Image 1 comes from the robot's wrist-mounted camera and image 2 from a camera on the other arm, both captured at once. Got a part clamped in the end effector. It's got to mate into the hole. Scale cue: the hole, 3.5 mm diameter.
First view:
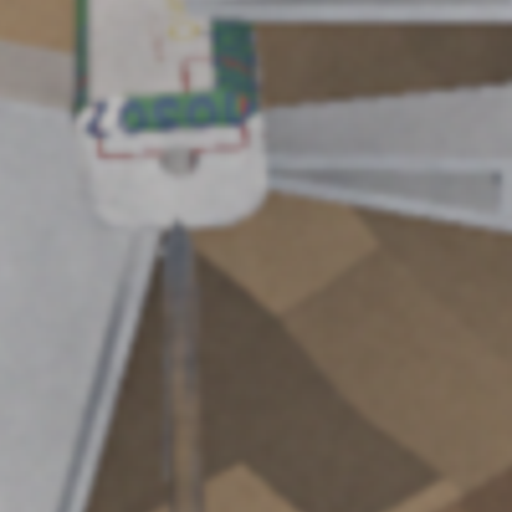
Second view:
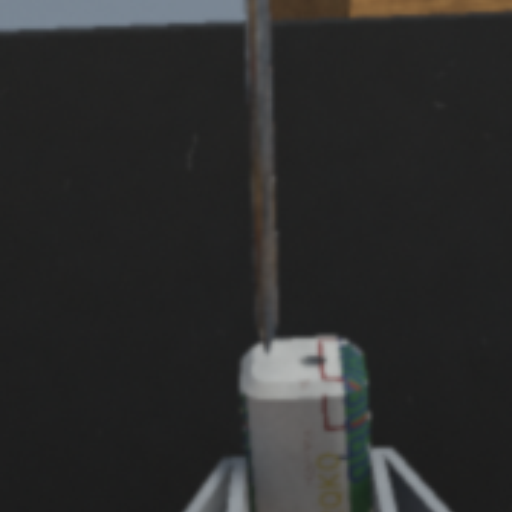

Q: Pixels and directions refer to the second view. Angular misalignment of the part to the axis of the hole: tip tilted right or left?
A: left
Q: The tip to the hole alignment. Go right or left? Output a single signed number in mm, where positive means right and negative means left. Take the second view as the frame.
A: 5.6
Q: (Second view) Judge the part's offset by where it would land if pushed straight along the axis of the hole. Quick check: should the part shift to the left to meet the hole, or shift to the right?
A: It should shift to the right.
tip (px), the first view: [177, 218]
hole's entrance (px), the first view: [179, 161]
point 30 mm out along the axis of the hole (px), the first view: [188, 405]
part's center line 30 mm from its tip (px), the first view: [184, 455]
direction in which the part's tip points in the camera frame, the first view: [0.00, -0.69, 0.72]
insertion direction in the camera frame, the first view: [0.00, -0.72, 0.69]
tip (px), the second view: [267, 353]
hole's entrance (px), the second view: [312, 360]
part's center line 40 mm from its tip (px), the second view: [257, 30]
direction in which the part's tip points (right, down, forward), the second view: [0.03, 0.95, 0.32]
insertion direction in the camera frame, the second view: [0.07, 0.94, 0.33]
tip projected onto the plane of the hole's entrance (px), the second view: [268, 361]
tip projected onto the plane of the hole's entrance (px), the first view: [177, 209]
